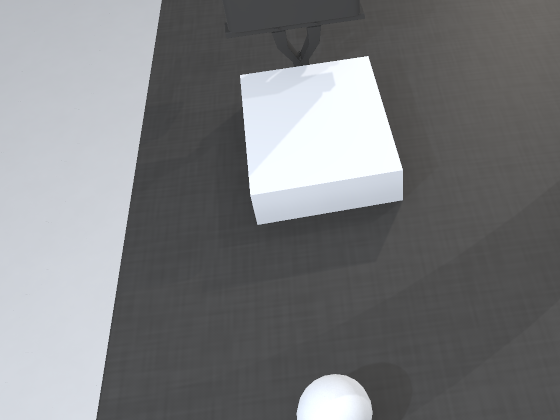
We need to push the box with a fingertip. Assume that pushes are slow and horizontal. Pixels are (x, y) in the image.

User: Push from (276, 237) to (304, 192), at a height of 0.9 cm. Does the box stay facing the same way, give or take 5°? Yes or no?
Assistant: Yes
